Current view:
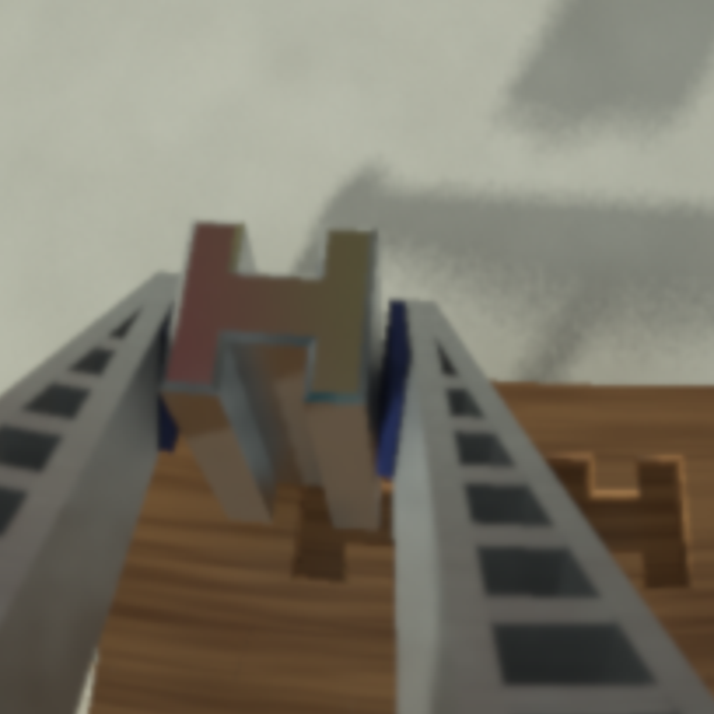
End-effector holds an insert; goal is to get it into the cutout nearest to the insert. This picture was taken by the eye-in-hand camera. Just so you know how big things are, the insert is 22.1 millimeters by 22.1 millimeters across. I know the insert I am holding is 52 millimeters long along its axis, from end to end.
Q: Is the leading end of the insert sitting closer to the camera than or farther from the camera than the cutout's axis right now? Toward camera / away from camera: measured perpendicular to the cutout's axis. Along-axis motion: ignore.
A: Farther

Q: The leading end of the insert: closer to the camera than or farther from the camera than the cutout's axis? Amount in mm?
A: Farther, 5.0 mm
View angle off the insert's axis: 19.9 degrees

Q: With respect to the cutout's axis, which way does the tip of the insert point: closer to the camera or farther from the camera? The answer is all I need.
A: Farther

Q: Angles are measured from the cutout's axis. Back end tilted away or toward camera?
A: toward
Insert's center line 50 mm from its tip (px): [273, 312]
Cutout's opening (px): [375, 513]
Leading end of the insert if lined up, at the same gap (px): [378, 496]
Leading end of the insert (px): [310, 459]

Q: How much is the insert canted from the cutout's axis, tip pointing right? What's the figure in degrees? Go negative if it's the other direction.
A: 4.9

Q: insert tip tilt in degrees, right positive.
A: 4.9
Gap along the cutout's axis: 8.4 mm
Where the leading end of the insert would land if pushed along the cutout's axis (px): [309, 477]
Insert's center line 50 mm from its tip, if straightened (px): [313, 300]
